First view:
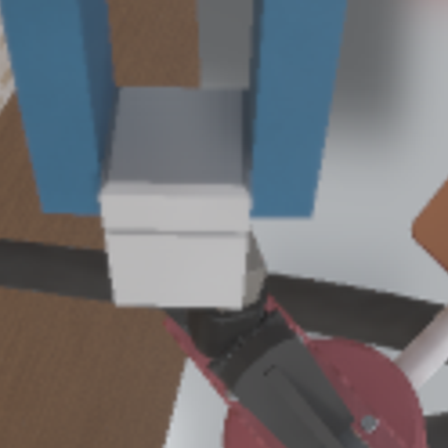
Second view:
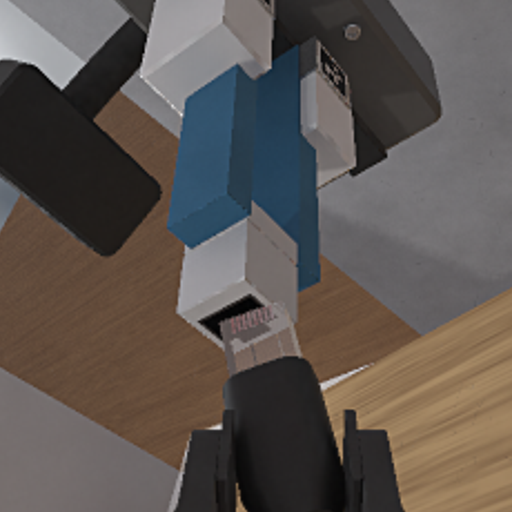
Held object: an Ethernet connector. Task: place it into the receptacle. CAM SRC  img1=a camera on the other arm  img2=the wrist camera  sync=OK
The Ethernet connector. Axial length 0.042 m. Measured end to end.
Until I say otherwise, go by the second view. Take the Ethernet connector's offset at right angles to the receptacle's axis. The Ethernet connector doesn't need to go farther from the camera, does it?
Yes, it does.
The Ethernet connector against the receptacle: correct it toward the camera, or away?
away
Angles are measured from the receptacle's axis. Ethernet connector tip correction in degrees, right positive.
10
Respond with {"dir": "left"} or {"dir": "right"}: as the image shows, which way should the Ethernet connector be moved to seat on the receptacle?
{"dir": "left"}
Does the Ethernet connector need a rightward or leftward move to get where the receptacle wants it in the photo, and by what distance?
Leftward, 3.6 mm
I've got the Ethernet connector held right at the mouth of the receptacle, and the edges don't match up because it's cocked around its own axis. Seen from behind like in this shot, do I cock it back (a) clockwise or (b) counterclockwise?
b
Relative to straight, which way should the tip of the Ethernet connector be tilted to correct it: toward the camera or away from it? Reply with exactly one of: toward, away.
toward
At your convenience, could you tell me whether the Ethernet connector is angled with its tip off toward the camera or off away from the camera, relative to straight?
Away
